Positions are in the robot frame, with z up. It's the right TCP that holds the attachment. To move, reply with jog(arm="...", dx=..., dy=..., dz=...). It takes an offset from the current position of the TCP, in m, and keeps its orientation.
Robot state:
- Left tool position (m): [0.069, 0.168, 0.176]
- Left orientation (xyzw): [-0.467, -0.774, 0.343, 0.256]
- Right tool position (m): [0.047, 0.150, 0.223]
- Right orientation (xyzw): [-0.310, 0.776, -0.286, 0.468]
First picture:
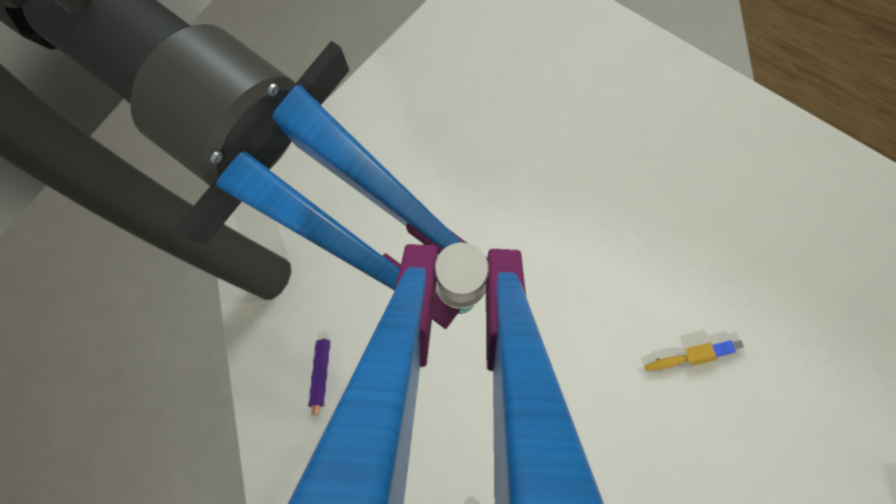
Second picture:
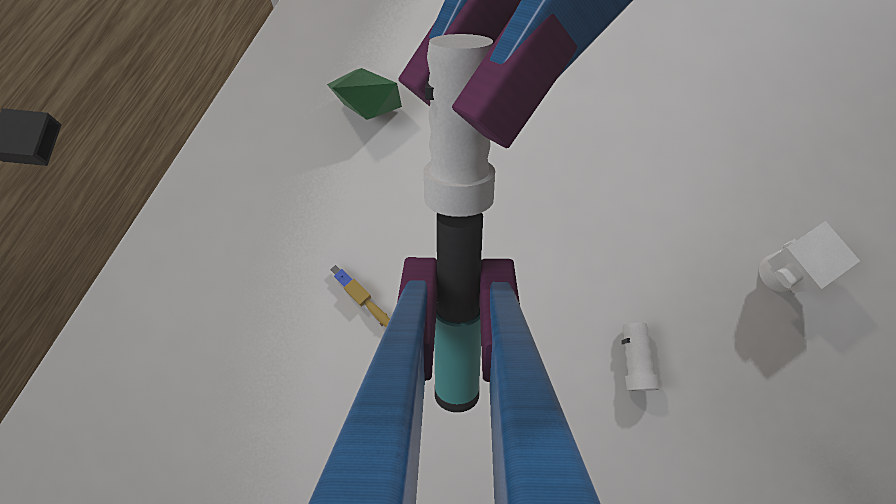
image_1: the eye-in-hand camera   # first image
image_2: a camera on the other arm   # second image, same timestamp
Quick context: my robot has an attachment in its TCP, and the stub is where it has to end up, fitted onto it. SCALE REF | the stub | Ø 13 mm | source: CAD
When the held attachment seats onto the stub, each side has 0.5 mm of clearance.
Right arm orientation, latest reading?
[-0.310, 0.776, -0.286, 0.468]

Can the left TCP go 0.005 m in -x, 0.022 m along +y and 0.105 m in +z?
jog(arm="left", dx=-0.005, dy=0.022, dz=0.105)
